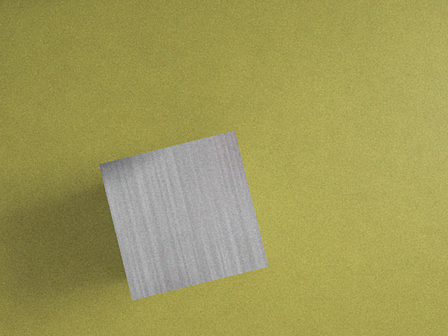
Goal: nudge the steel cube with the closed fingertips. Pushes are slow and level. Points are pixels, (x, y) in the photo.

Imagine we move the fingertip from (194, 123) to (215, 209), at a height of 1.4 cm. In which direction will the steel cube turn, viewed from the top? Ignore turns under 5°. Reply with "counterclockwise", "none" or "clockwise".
clockwise
